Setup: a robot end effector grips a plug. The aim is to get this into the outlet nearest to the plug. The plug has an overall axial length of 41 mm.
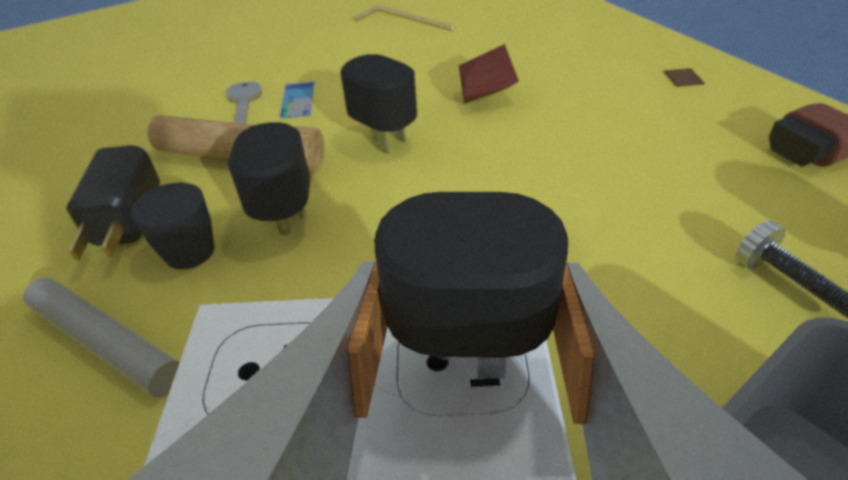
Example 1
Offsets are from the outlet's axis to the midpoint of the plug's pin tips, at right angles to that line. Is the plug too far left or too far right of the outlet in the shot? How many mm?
Right, 2 mm
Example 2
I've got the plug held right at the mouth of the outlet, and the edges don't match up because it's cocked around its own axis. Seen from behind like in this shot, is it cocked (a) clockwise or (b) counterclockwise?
a
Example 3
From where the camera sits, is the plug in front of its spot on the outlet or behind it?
behind
